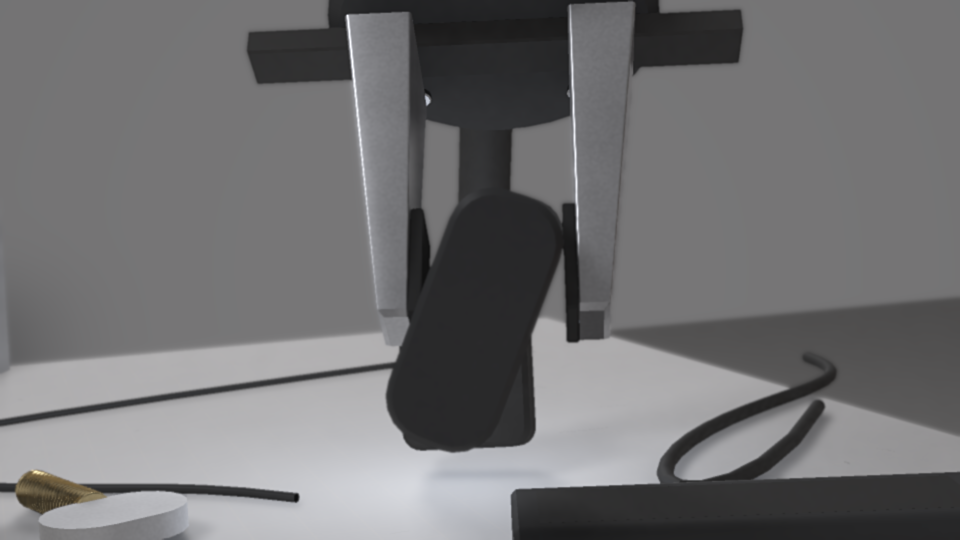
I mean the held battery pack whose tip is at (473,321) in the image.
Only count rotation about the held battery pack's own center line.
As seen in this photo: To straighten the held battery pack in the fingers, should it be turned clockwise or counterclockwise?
counterclockwise
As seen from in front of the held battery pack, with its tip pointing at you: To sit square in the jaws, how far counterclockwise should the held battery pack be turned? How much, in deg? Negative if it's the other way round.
22.7
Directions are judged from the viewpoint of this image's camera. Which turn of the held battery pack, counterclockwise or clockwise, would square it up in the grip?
counterclockwise
